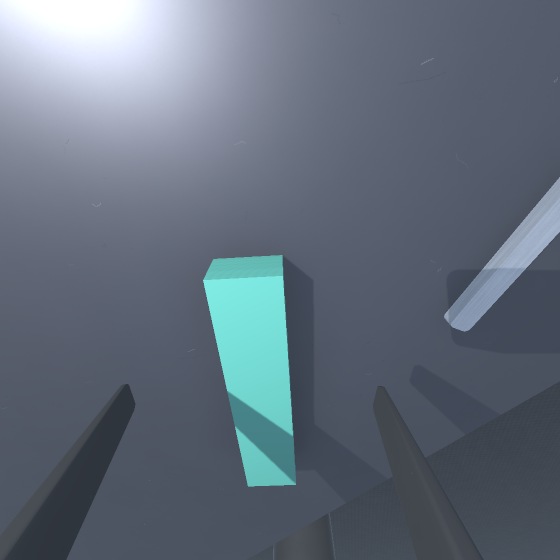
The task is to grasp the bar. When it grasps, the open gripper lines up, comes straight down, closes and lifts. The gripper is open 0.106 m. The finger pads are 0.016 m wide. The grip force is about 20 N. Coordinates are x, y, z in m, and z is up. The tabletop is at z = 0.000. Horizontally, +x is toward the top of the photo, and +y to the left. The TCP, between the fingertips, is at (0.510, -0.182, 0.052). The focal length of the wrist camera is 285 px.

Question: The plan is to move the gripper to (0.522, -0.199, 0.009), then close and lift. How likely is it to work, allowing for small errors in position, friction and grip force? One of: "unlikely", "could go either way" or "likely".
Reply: likely

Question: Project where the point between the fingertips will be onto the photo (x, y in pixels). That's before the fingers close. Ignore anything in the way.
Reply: (290, 314)
